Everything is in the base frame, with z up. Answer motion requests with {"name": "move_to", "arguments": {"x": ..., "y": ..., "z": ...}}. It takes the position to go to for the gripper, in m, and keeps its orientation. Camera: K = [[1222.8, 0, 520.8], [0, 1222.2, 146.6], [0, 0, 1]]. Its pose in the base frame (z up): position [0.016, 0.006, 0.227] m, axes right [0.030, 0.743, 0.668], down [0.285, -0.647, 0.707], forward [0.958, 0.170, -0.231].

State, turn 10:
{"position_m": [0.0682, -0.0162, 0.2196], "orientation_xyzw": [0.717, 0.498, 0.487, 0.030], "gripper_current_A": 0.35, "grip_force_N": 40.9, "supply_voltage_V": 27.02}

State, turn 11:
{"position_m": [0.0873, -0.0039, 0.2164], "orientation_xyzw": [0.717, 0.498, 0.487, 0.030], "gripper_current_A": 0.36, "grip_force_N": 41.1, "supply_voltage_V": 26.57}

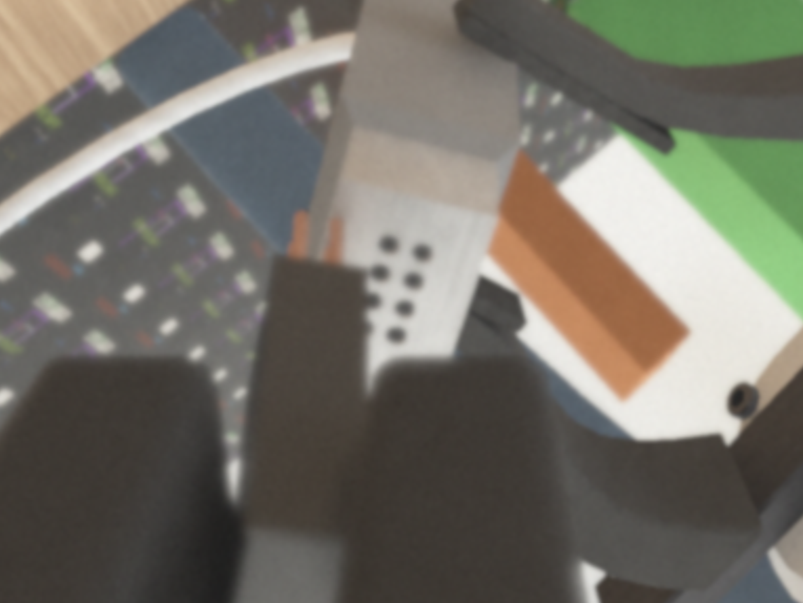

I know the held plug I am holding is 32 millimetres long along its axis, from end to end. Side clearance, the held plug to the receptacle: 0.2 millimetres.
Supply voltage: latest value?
26.57 V
